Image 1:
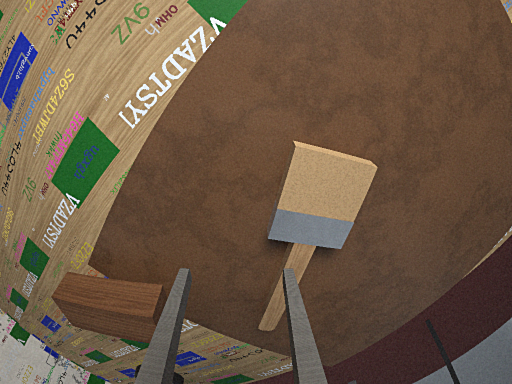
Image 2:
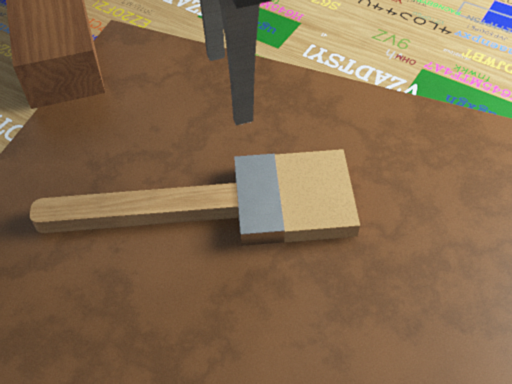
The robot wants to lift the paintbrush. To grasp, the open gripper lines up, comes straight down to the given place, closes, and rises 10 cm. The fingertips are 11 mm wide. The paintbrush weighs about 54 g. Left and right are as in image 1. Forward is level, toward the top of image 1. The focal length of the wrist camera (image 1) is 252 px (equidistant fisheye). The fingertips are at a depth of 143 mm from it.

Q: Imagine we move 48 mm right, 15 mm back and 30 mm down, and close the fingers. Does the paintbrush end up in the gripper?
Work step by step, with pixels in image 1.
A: Open fingertips: [267, 258] and [339, 255]
Their height above the table: 23 mm
Way in: clear.
Between the pads: nothing. They close 10 mm short of it.
Answer: No

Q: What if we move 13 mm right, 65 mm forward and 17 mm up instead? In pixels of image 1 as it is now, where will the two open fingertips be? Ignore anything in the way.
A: [189, 190] and [327, 189]

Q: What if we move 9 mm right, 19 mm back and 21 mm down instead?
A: [212, 271] and [290, 270]

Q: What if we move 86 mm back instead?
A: [209, 341] and [275, 342]
